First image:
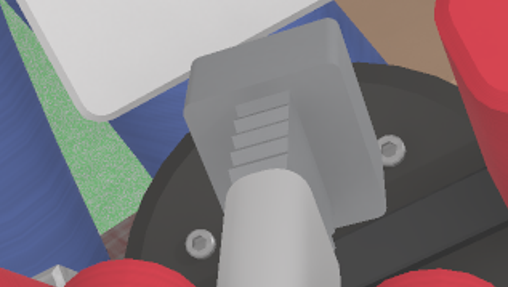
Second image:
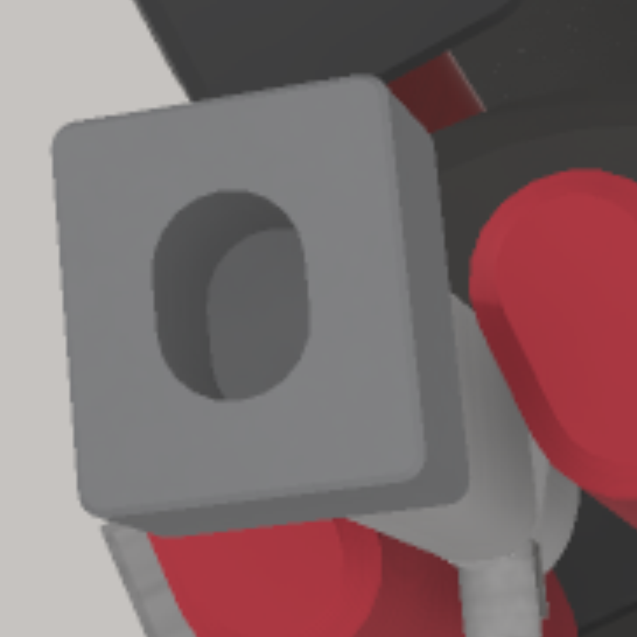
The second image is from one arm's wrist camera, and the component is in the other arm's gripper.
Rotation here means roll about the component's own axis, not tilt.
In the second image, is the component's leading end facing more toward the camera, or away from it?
toward
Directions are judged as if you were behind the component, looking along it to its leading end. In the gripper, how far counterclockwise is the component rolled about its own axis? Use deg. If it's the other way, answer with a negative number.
19
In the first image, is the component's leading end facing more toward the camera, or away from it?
away
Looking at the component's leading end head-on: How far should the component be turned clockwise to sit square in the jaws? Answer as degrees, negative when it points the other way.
-19
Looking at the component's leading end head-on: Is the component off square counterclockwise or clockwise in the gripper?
clockwise
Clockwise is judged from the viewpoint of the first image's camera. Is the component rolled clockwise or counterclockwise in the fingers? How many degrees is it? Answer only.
counterclockwise, 19°
